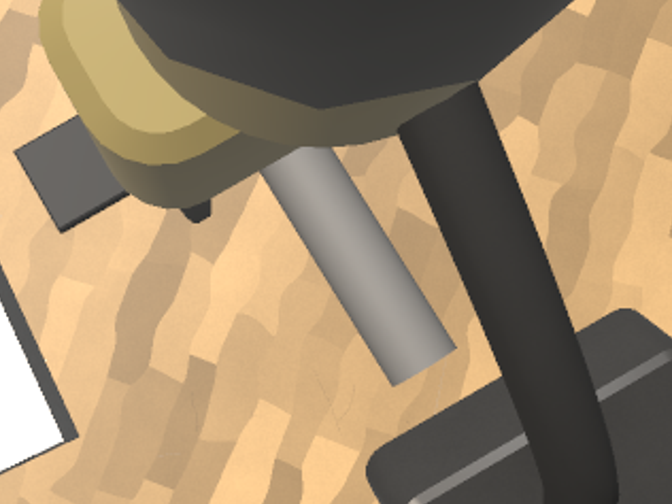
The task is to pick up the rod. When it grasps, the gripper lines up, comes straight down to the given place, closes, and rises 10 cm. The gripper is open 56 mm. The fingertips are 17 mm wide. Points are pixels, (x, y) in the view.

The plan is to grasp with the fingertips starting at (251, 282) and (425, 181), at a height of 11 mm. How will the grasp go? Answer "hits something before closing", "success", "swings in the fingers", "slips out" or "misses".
success
